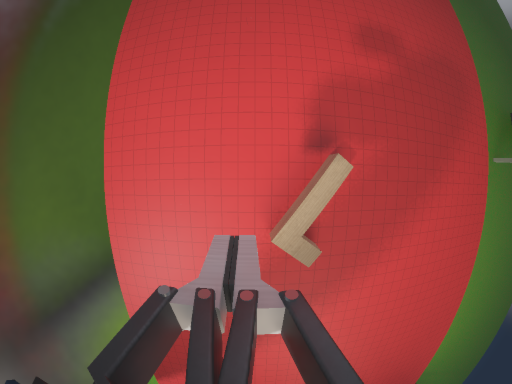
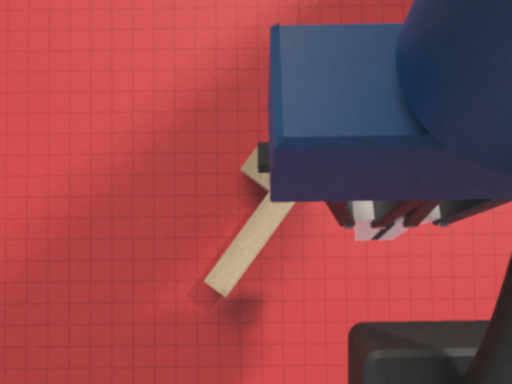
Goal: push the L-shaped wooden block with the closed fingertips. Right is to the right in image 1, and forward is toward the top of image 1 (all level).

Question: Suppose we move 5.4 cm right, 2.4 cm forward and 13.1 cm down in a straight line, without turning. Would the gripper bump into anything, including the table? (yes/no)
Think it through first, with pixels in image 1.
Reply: Path of the gripper's tip: [235, 250] to [294, 185]
Height above the table: 11.4 cm to -1.8 cm
After 10.2 cm, a finger hits the L-shaped wooden block at [297, 208].
Answer: yes
